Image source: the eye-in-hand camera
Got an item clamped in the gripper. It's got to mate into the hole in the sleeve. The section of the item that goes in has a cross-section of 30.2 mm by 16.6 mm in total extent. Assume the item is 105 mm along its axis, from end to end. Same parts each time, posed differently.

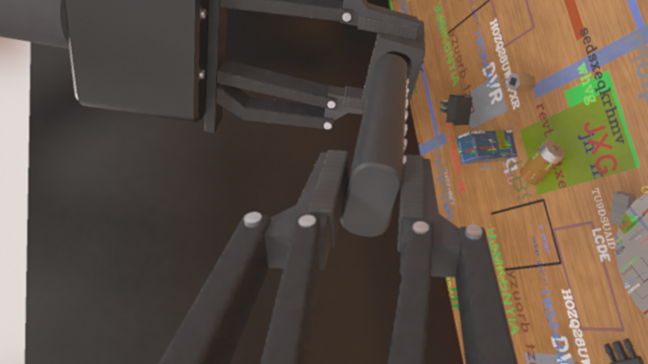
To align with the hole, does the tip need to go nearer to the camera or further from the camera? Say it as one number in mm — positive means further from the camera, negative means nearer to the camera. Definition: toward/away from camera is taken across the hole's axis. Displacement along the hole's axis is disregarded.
6.6
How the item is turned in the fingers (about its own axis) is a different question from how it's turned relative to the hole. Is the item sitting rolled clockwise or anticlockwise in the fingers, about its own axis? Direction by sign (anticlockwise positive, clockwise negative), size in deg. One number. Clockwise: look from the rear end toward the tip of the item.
-12
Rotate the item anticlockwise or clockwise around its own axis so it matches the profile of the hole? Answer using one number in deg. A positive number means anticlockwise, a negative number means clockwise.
0
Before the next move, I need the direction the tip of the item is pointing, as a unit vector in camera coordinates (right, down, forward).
[0.00, -0.47, 0.88]

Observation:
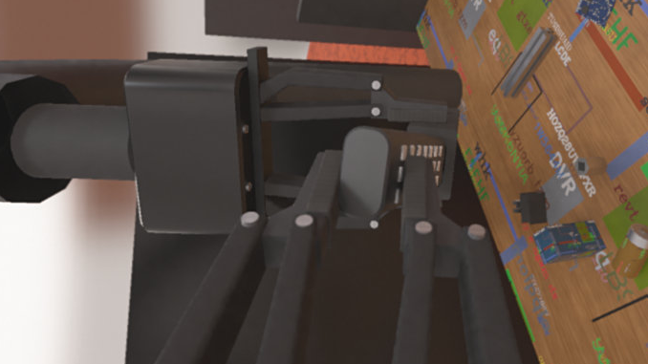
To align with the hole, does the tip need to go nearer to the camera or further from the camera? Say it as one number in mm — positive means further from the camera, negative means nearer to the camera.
3.5
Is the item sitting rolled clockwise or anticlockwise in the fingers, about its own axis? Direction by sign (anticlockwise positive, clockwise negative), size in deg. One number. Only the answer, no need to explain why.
-4
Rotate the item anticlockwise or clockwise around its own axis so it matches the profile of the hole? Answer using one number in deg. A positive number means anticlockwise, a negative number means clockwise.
0
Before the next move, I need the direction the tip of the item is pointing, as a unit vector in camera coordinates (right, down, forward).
[0.23, 0.04, 0.97]

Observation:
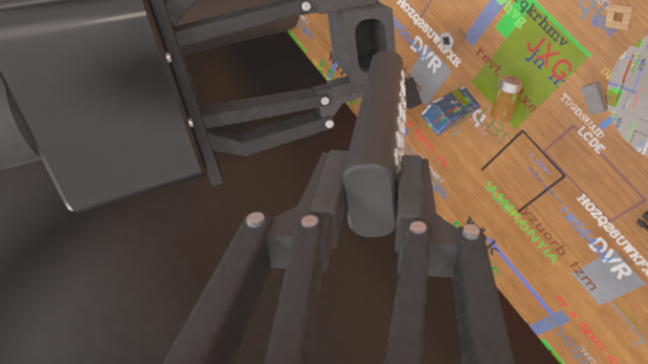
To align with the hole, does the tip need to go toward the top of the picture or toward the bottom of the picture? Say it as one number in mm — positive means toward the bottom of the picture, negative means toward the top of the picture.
-10.3
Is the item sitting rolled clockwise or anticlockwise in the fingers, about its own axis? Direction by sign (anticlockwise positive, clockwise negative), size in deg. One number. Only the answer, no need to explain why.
7
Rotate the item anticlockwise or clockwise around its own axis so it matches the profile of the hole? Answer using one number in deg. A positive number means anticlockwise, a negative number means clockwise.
-1
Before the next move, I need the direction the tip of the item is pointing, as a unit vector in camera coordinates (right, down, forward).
[0.00, -0.49, 0.87]

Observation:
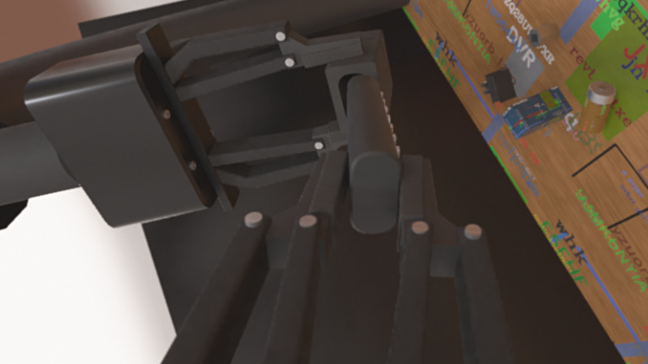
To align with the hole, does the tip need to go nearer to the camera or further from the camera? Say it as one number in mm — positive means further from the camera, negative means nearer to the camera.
5.3
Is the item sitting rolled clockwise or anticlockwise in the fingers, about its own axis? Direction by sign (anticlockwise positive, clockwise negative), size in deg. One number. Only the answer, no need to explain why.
1
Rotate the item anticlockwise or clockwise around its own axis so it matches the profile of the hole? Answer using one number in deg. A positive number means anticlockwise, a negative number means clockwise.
12
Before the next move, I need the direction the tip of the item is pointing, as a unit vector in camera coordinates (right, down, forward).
[-0.15, -0.34, 0.93]

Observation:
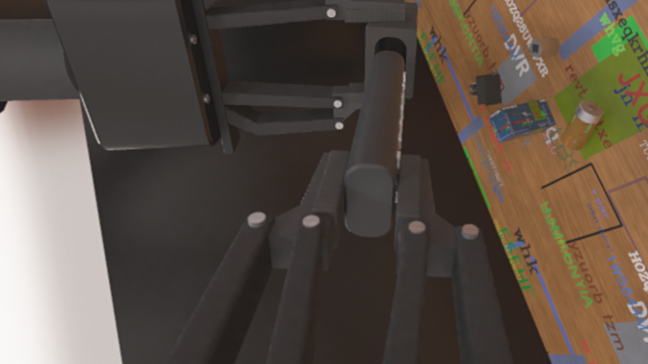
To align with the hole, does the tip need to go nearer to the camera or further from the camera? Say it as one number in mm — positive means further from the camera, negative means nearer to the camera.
0.0
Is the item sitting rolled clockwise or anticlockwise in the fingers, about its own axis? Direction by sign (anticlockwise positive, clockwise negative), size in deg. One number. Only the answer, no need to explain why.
0
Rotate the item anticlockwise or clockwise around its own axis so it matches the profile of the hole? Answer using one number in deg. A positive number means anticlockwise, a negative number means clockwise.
0
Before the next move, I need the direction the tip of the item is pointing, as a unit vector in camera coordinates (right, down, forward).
[0.00, -0.49, 0.87]
